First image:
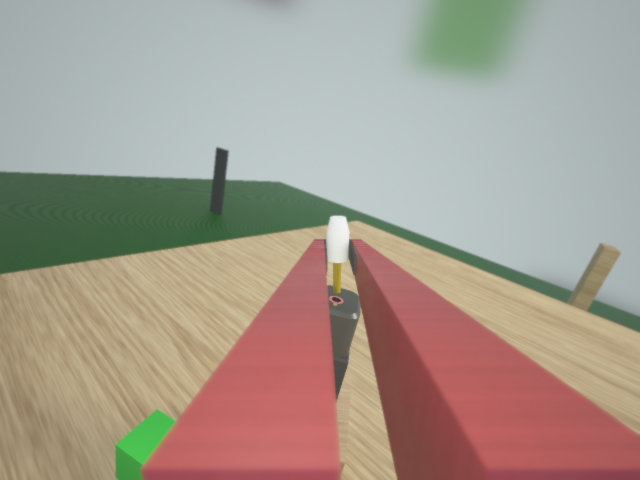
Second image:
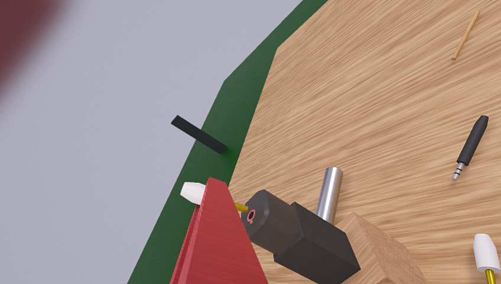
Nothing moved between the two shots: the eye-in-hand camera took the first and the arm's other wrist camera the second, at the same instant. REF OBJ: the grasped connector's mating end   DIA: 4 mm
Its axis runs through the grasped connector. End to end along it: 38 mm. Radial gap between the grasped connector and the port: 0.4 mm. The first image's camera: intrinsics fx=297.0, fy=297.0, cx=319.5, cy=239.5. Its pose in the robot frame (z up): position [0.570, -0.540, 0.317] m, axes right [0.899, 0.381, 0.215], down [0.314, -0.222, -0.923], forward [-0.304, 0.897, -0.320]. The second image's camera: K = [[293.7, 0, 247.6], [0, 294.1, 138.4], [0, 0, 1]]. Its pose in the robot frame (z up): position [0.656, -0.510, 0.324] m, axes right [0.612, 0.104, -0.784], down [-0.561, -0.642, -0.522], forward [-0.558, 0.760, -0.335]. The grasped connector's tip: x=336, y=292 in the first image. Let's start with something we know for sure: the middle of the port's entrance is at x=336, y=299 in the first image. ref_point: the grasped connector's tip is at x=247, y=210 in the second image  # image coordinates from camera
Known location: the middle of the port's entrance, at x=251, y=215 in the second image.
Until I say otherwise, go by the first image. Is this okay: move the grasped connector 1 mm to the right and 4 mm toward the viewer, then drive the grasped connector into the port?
Not yet. Swing the grasped connector's back end 13 deg to the right, pivoting on its tip. Then make that move, and push it straight in.
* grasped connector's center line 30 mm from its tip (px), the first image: x=337, y=234
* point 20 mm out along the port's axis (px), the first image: x=346, y=263
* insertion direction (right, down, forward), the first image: [-0.21, 0.92, 0.32]
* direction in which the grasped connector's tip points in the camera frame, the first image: [0.00, 0.96, 0.29]
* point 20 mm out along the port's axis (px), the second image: x=222, y=199
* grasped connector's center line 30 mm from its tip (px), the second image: x=197, y=193
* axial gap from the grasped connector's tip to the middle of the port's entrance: 2 mm
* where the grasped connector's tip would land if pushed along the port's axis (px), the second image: x=250, y=211
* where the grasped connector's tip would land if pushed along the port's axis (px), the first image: x=335, y=295
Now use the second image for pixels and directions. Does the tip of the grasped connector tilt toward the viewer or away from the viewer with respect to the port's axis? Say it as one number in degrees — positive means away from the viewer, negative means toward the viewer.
-8
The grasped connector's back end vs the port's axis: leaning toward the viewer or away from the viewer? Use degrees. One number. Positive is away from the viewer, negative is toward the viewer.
+8
